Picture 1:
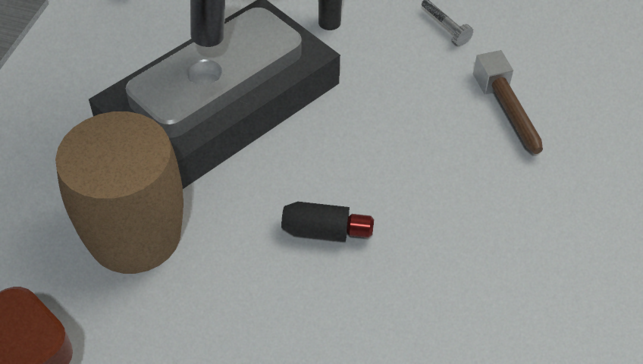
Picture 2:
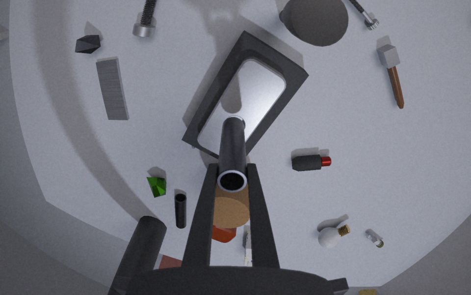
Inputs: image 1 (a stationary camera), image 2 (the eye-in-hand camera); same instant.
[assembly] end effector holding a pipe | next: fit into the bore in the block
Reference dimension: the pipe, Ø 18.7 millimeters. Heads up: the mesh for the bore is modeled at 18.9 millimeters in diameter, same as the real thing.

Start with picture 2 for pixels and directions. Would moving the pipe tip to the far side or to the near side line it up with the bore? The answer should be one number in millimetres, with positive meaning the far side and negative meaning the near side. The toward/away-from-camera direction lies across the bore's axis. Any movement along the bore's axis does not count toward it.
8.9
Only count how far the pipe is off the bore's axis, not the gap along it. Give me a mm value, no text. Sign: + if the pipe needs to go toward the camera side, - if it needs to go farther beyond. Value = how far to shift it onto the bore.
-8.9
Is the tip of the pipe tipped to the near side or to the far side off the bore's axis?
far side
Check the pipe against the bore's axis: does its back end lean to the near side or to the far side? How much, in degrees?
2° to the near side
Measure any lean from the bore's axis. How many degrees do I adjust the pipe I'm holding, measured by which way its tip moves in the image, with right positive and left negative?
5°
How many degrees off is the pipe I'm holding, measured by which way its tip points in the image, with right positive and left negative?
-5°
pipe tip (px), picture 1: (207, 35)
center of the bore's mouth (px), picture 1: (204, 72)
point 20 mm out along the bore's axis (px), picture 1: (200, 46)
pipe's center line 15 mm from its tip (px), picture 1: (207, 15)
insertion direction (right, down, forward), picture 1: [-0.01, 0.62, 0.79]
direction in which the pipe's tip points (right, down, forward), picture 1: [-0.11, 0.61, 0.79]
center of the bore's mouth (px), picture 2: (234, 124)
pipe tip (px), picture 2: (233, 126)
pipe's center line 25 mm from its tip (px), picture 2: (232, 142)
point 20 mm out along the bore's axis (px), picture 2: (232, 135)
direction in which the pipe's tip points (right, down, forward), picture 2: [0.00, -0.54, 0.84]
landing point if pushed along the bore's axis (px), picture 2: (235, 116)
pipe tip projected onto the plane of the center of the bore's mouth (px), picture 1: (210, 61)
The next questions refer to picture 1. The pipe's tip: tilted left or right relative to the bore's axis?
left
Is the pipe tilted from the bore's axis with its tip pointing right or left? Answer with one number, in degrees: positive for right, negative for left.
-5
